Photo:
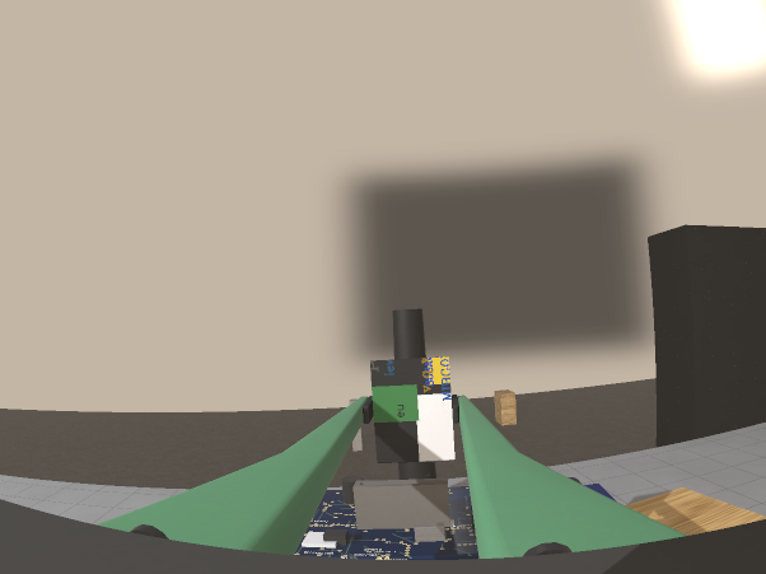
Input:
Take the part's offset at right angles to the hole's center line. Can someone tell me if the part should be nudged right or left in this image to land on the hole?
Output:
It should be nudged left.

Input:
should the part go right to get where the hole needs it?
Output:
no

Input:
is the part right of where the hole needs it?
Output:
yes

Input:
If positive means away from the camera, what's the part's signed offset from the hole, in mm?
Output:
+7.4 mm

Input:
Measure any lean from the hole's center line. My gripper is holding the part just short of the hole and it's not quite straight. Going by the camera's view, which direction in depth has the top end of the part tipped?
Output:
Away from the camera

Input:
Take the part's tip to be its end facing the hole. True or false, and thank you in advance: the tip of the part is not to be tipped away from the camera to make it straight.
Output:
False
